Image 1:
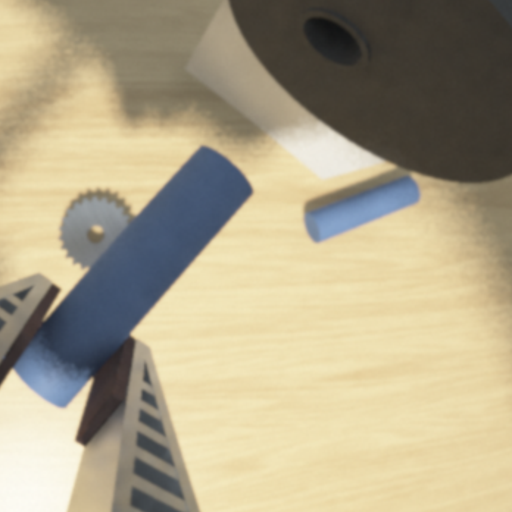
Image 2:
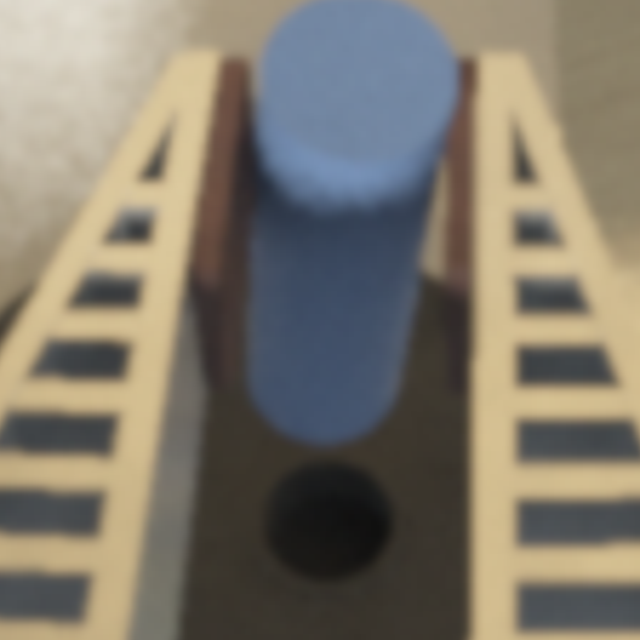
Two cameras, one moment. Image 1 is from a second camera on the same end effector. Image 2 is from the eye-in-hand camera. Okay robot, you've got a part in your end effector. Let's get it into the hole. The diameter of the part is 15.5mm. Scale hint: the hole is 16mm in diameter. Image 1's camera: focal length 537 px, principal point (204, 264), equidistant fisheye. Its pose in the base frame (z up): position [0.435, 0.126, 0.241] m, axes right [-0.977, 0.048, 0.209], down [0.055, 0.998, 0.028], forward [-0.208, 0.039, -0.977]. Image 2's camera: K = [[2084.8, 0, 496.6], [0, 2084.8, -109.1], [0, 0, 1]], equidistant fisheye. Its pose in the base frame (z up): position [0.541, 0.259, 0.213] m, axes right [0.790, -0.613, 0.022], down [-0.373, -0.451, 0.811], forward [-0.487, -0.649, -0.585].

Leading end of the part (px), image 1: (226, 170)
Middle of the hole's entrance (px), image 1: (332, 41)
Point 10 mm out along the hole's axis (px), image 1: (310, 70)
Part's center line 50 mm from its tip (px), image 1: (70, 346)
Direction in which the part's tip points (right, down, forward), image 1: [0.65, -0.75, 0.12]
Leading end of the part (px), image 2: (322, 372)
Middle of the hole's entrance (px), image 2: (328, 520)
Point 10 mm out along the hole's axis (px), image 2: (324, 493)
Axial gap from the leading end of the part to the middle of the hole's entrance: 4.10 cm
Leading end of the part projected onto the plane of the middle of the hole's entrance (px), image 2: (339, 501)
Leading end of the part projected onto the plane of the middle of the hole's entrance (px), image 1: (323, 41)
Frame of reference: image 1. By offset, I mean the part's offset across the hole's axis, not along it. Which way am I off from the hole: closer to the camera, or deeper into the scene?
Deeper into the scene.
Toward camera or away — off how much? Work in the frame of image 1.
2.3 mm away from the camera.
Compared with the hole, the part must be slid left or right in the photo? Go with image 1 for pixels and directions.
Right
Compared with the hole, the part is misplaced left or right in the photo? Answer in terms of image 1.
Left
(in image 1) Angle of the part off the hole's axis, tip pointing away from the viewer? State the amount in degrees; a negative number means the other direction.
1
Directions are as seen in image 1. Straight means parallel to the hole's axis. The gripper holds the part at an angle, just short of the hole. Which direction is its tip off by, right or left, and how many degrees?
Right, 5 degrees
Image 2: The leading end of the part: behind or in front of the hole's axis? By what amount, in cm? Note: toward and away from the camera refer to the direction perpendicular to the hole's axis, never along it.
Behind, 0.22 cm
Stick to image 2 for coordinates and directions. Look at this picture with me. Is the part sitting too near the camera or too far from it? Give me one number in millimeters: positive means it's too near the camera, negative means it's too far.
-2.2 mm
